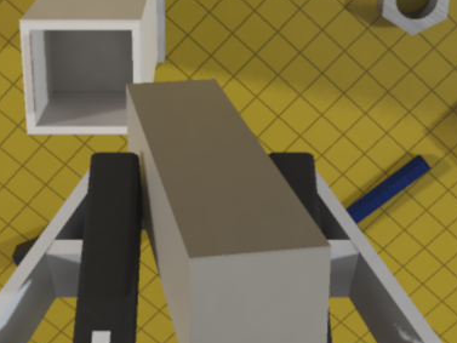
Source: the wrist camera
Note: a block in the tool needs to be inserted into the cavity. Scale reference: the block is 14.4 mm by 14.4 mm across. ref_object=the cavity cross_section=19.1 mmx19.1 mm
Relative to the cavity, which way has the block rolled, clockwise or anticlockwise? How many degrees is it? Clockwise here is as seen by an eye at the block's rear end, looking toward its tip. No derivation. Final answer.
0 degrees

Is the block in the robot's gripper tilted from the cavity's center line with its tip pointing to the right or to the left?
Left

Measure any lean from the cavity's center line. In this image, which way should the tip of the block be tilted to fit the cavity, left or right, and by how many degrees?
Right, 10 degrees

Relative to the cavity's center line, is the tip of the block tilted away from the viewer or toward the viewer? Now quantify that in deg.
Away, 3 degrees

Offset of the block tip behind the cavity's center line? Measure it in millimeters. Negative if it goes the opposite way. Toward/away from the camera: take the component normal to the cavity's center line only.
-4.8

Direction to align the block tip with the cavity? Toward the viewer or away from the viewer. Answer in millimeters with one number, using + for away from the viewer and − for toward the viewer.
4.8

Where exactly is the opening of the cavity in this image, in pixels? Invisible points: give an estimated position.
(82, 79)

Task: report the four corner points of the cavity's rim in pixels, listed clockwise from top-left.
(28, 29), (132, 29), (134, 126), (35, 126)

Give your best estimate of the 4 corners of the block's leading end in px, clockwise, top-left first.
(125, 83), (215, 78), (214, 161), (128, 167)

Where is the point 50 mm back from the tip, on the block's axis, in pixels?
(238, 268)

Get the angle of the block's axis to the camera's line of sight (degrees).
21 degrees

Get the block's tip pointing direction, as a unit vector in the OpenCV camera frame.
[-0.18, -0.32, 0.93]

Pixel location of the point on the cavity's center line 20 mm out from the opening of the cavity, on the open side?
(68, 113)

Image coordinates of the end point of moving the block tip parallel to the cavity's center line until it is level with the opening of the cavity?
(175, 78)
